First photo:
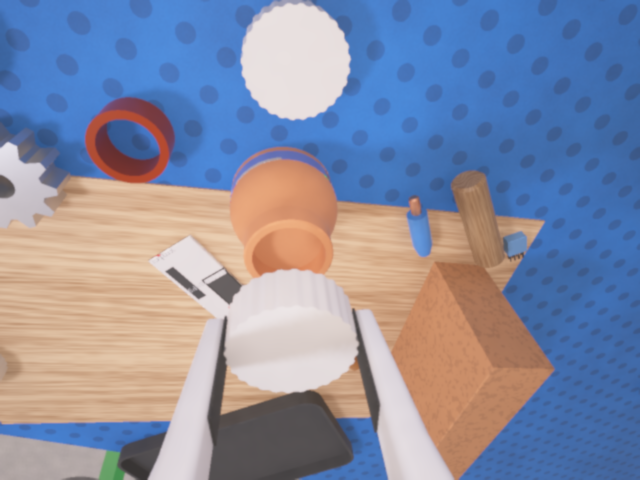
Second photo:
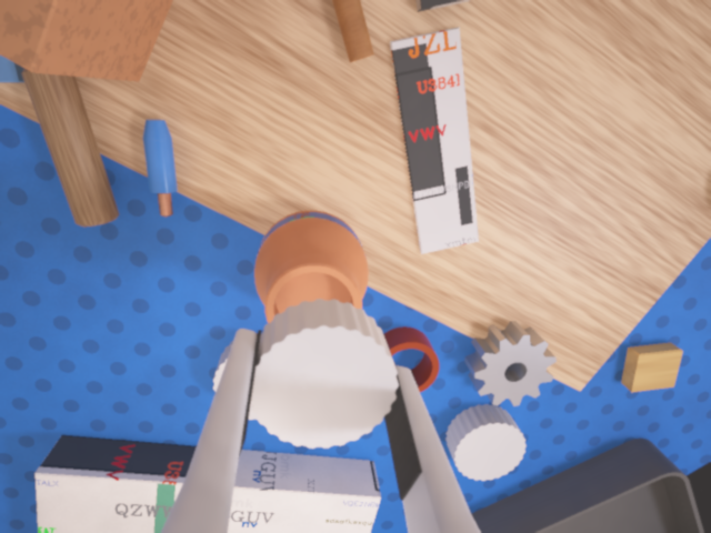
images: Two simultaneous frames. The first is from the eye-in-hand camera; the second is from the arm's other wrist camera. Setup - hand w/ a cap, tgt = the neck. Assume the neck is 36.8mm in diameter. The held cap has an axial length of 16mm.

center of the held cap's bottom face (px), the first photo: [290, 315]
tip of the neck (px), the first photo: [289, 258]
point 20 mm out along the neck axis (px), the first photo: [292, 292]
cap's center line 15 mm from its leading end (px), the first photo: [292, 350]
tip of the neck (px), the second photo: [314, 309]
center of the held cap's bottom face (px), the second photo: [321, 358]
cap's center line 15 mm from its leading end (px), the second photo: [324, 388]
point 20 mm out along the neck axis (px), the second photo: [315, 335]
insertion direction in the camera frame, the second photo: [-0.10, -0.36, 0.93]
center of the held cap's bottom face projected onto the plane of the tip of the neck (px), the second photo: [317, 312]
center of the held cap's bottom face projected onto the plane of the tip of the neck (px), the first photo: [285, 256]

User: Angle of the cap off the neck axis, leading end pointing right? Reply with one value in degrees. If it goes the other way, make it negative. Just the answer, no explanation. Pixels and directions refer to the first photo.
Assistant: +2

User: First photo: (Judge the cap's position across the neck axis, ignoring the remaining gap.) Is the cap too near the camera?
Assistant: Yes

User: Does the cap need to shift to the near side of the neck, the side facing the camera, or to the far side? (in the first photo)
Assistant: far

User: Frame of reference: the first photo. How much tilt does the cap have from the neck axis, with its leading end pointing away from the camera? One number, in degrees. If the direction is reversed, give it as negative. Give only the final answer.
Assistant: +1
